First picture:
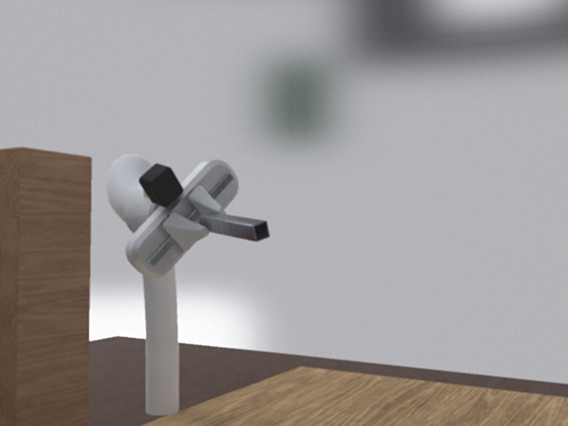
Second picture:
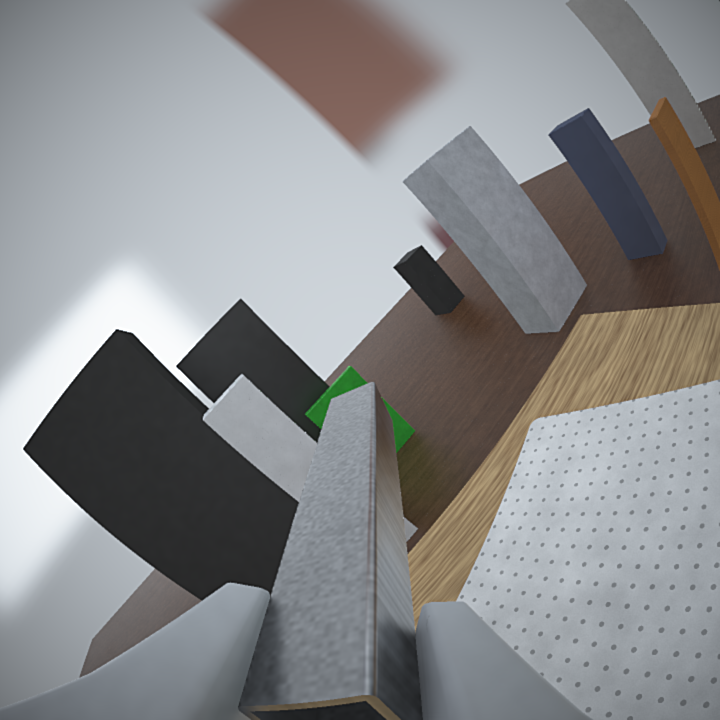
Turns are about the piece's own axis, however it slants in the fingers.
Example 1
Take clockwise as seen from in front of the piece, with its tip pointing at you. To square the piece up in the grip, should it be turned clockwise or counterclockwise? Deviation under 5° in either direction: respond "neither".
counterclockwise
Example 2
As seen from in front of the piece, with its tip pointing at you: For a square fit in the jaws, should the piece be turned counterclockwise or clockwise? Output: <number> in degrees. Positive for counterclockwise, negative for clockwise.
+29
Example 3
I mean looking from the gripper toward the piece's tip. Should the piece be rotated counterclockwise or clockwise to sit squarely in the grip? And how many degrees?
29° clockwise
